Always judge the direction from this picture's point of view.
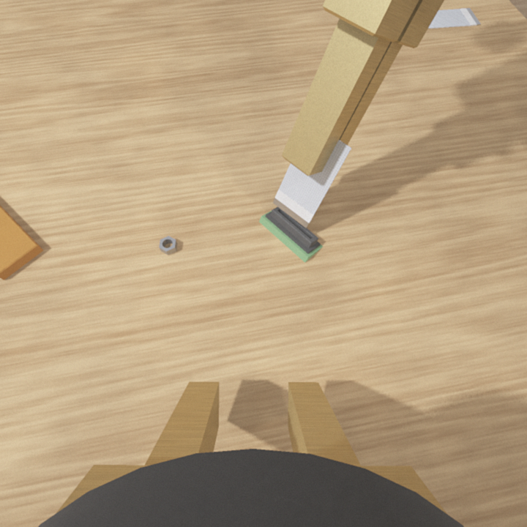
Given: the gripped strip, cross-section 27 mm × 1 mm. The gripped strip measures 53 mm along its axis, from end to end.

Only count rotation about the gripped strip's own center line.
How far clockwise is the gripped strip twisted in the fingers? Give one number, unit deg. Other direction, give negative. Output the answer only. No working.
-4.0
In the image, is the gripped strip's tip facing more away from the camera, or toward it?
Away
